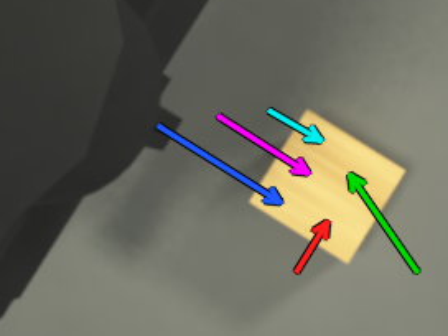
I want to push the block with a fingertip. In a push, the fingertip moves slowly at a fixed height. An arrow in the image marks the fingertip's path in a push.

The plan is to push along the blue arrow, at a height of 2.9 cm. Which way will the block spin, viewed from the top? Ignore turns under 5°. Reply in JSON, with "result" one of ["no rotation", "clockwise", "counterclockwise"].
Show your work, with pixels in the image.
The push goes from (159, 126) to (279, 201).
In the image, it goes mostly right.
The center of mass is at (329, 186).
The push's line passes below the center of mass.
Pushing right, below the center of mass, turns it counterclockwise.
Answer: {"result": "counterclockwise"}
